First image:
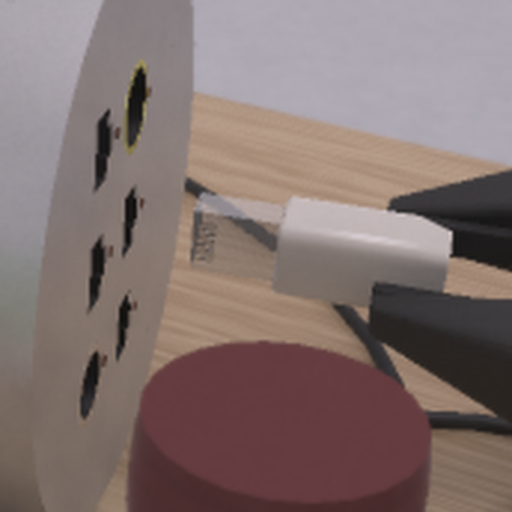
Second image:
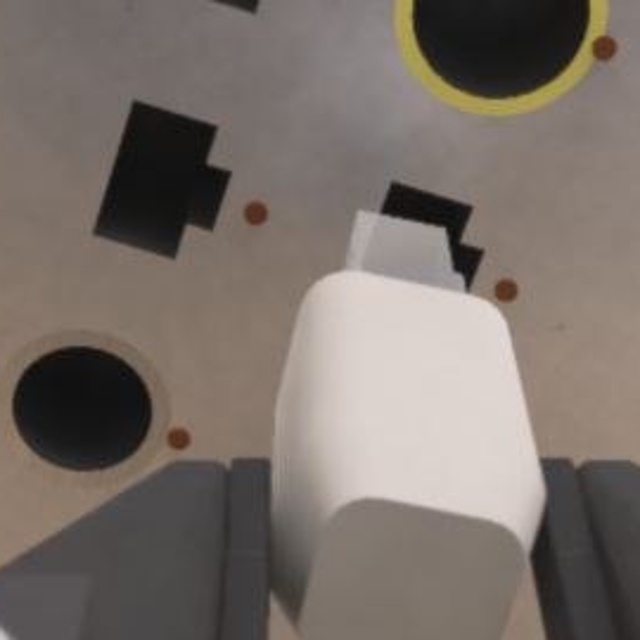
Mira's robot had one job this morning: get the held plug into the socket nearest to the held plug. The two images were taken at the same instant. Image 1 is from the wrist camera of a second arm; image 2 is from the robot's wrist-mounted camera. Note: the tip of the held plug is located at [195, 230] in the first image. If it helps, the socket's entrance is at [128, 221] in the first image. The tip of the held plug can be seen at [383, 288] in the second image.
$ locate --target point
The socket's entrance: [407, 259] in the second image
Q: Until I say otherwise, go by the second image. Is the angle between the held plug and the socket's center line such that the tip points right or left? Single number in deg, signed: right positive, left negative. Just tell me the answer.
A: 0

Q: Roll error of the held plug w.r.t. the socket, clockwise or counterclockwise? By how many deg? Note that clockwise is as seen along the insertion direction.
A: 5° counterclockwise

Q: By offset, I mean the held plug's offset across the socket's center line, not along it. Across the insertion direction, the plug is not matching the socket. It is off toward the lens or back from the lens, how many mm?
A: Toward the lens, 3.1 mm.

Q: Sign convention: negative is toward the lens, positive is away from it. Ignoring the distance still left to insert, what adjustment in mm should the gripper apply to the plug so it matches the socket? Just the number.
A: 3.1

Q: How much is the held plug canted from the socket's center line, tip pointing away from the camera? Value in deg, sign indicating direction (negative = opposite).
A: 0

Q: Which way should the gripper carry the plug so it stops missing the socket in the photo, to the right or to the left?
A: It should carry it to the right.
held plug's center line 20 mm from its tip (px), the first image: [309, 248]
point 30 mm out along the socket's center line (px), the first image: [295, 248]
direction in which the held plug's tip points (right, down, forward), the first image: [-0.97, -0.16, 0.16]
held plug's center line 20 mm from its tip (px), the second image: [393, 407]
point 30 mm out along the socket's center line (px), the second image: [428, 426]
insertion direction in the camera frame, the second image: [0.00, -0.41, 0.91]
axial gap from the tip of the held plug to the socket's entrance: 12.7 mm
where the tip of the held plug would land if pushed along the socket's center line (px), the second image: [377, 227]
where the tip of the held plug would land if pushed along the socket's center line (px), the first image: [124, 219]
